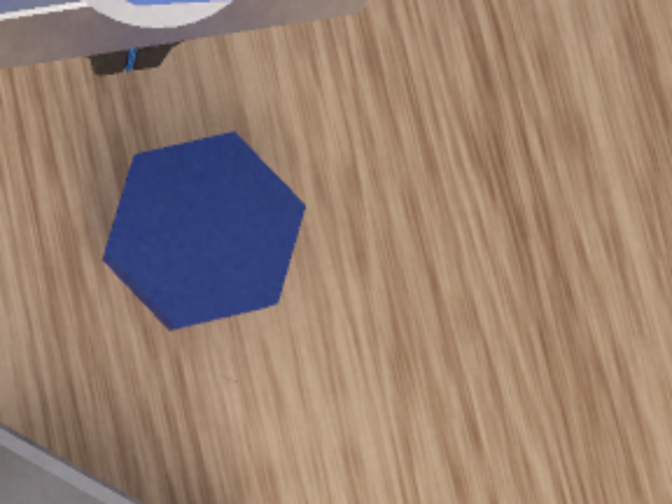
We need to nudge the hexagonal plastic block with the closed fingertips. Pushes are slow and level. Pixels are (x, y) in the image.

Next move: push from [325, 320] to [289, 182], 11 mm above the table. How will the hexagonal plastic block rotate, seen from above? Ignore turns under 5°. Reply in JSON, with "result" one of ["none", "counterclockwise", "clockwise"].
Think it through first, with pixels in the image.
In the image, it goes mostly up.
The center of mass is at [201, 233].
The push's line passes right of the center of mass.
Pushing up, right of the center of mass, turns it counterclockwise.
Answer: {"result": "counterclockwise"}
